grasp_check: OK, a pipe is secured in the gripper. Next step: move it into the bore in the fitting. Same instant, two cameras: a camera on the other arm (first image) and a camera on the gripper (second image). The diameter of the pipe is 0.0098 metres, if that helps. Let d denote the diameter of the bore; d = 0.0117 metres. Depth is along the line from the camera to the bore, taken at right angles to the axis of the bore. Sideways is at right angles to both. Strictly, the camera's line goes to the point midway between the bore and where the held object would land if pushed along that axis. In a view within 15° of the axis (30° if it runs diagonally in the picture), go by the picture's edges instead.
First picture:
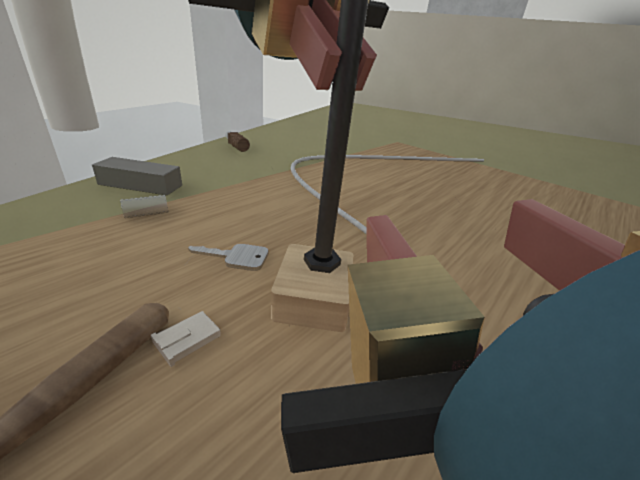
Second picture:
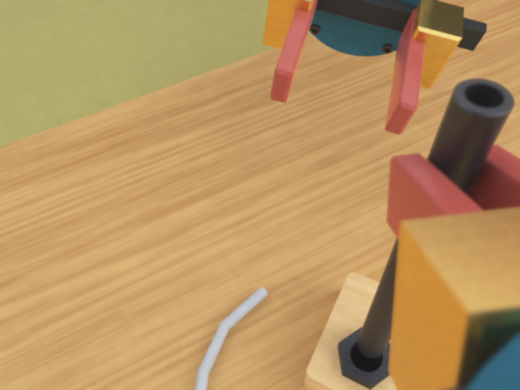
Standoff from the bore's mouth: 4.5 mm
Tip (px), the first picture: [323, 252]
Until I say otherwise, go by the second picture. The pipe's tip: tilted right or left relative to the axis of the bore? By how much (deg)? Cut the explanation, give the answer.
Right, 1 degree
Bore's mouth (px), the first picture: [322, 256]
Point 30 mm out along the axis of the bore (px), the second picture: [382, 326]
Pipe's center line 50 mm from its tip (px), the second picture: [401, 278]
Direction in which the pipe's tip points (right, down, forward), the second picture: [0.03, 0.62, 0.79]
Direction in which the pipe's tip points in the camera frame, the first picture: [-0.10, 0.83, 0.55]
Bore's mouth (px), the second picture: [366, 355]
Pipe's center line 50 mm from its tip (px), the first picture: [333, 166]
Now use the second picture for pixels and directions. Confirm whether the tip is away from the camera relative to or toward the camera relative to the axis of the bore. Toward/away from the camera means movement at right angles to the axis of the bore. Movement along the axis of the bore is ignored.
Away
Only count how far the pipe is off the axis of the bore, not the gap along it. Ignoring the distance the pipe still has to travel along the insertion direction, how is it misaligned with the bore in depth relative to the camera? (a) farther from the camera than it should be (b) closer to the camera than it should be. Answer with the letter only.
a
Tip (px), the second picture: [370, 344]
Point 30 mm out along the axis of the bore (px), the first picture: [327, 208]
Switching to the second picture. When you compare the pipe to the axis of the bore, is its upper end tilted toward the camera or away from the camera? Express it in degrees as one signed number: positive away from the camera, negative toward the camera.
2
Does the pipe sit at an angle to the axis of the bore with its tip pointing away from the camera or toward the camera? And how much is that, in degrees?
Toward, 2 degrees
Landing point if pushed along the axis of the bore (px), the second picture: [368, 348]
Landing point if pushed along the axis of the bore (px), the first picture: [322, 259]
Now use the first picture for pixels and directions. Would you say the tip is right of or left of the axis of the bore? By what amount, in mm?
Left, 0.1 mm
